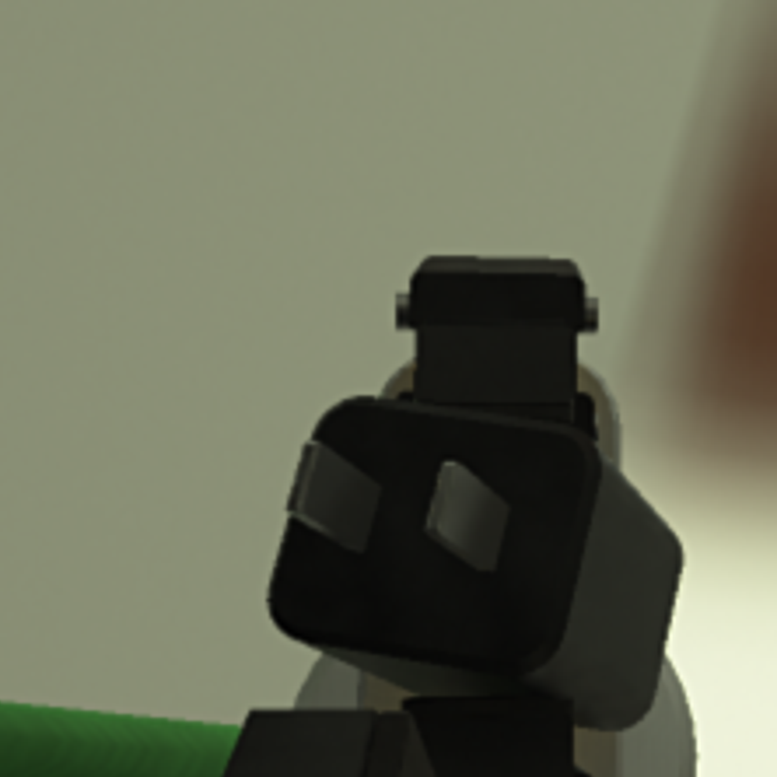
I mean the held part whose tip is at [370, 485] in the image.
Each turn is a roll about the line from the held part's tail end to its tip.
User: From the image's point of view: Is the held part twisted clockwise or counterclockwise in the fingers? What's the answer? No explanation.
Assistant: clockwise

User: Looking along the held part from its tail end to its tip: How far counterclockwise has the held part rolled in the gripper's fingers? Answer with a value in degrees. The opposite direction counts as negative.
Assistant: +13.8

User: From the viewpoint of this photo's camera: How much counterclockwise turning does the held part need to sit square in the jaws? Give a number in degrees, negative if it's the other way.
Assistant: +13.8

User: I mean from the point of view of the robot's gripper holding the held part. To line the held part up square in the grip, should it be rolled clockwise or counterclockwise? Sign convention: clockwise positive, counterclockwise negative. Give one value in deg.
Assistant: +13.8
